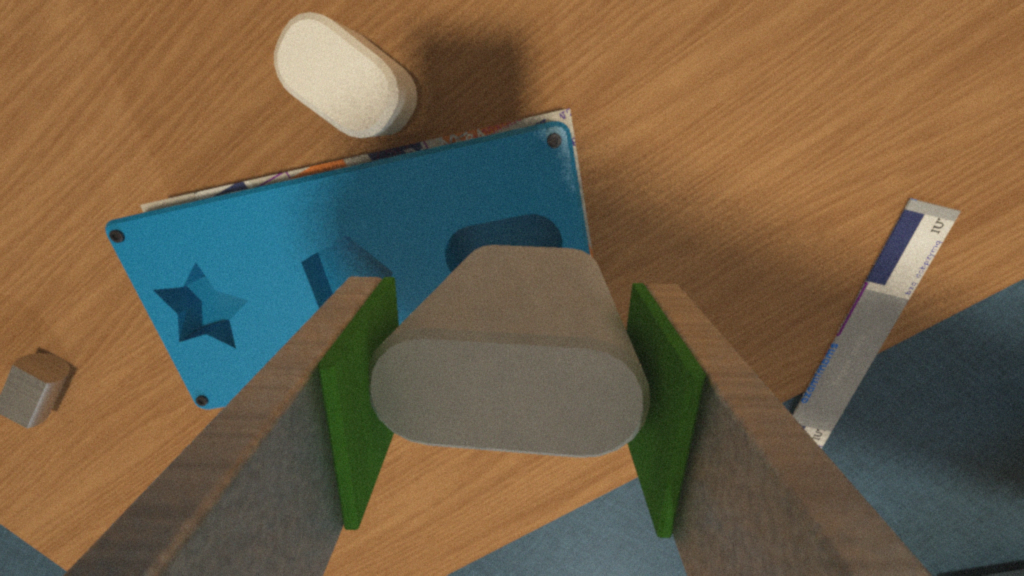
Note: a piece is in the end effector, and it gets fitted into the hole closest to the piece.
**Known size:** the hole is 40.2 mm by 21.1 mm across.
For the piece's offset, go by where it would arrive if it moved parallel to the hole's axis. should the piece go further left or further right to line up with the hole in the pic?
further left

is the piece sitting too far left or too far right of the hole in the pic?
too far right

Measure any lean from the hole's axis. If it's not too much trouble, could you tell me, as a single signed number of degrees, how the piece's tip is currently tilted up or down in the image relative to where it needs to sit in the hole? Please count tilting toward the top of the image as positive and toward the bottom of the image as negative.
-5°

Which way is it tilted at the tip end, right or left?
right

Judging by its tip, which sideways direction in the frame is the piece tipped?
Right

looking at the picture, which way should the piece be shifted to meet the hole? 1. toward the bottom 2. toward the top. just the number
1

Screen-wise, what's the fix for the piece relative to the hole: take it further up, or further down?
Take it further down on the screen.

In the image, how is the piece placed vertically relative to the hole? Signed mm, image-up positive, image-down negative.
+3.9 mm

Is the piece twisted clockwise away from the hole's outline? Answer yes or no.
Yes

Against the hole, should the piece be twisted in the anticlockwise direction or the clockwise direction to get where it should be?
anticlockwise
